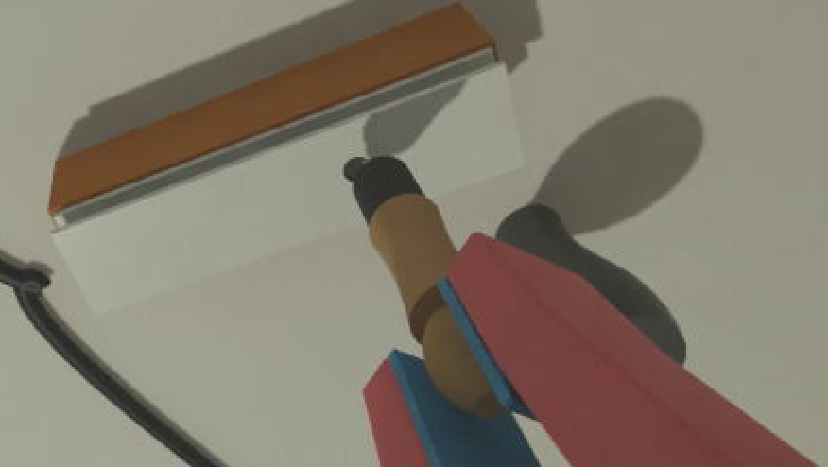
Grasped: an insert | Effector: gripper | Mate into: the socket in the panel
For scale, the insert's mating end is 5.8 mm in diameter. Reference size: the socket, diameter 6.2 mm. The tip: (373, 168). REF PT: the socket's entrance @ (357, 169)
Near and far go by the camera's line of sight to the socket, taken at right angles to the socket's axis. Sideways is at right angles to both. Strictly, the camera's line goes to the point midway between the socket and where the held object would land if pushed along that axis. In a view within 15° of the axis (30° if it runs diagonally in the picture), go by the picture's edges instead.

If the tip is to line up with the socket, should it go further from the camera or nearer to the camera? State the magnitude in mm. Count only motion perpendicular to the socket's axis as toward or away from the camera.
Further, 1 mm
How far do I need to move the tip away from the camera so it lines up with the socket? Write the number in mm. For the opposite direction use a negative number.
1
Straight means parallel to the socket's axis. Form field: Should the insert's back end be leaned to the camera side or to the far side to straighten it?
The back end should be leaned 3.9° to the far side.
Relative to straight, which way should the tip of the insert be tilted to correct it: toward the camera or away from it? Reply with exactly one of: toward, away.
toward
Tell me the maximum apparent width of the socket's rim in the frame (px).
28 px
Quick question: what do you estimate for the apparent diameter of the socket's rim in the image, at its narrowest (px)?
23 px
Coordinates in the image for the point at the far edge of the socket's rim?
(361, 179)
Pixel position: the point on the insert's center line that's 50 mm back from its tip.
(430, 275)
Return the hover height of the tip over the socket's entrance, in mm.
5 mm
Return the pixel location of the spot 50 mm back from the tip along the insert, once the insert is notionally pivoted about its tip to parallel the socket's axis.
(431, 291)
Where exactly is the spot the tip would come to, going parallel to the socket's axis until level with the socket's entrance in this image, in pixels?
(368, 158)
